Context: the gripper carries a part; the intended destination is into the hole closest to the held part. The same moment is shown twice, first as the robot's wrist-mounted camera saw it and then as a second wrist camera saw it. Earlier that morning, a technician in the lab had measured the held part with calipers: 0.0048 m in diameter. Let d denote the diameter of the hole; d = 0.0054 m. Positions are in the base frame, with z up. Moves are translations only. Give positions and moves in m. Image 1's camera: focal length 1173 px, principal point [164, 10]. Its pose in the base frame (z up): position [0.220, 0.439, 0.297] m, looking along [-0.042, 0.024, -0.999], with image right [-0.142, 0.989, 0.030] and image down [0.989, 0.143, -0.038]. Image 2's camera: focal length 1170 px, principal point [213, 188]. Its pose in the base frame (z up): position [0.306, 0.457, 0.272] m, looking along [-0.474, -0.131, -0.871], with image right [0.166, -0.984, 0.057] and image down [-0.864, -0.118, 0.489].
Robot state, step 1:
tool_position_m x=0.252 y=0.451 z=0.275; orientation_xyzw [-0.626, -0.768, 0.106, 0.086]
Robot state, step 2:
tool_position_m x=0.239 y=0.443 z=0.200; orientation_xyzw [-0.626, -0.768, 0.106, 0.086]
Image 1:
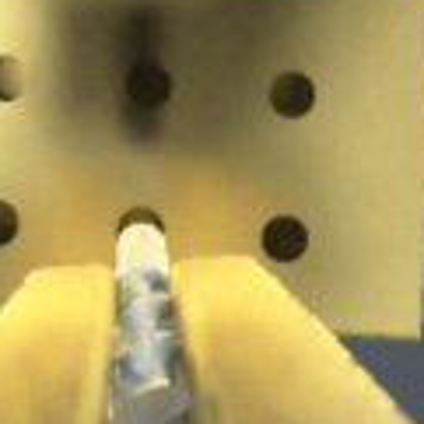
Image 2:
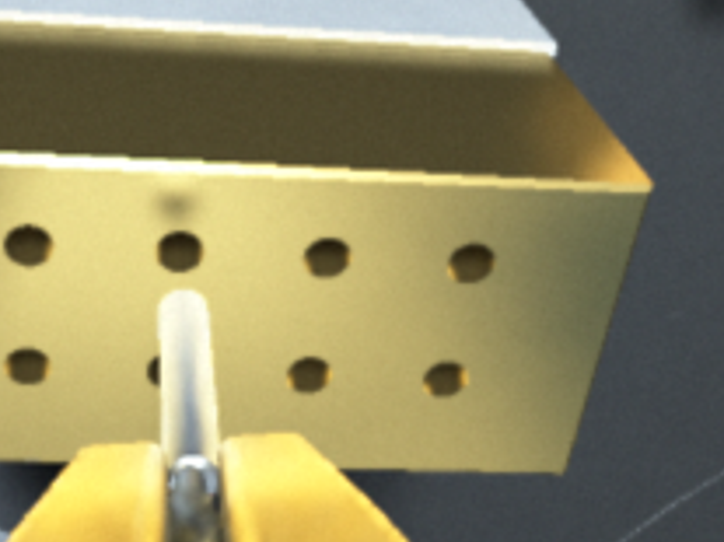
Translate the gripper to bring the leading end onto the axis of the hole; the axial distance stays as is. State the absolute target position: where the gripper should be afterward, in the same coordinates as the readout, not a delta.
x=0.239 y=0.443 z=0.200
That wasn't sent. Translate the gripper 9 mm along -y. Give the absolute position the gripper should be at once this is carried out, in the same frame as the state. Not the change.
x=0.239 y=0.434 z=0.200
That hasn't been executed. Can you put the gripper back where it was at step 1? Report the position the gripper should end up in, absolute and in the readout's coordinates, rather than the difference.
x=0.252 y=0.451 z=0.275
